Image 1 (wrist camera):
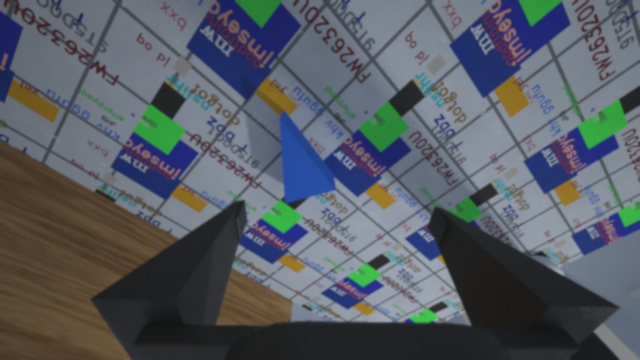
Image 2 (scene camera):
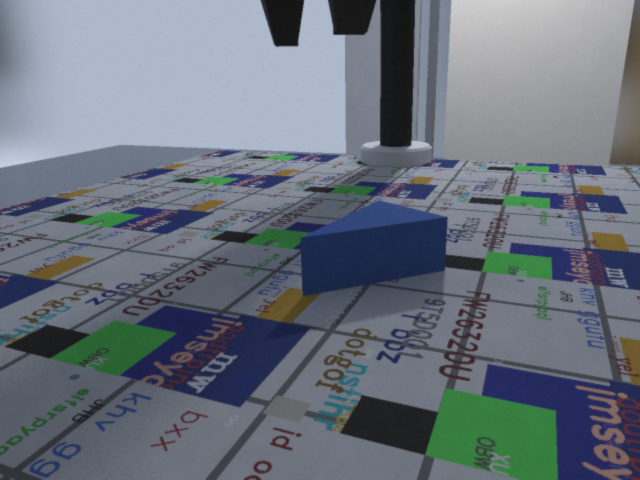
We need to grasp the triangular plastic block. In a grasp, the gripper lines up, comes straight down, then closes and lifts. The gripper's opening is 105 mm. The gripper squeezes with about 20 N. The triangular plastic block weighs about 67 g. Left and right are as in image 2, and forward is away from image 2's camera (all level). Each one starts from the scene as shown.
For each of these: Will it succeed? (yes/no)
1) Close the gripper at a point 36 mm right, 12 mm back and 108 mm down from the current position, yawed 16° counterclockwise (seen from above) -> yes
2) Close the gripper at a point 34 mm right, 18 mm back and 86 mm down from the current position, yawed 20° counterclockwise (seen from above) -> no
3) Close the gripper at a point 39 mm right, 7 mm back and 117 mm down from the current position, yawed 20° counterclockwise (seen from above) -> yes
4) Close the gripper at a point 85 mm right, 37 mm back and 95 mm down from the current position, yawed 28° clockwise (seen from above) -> no
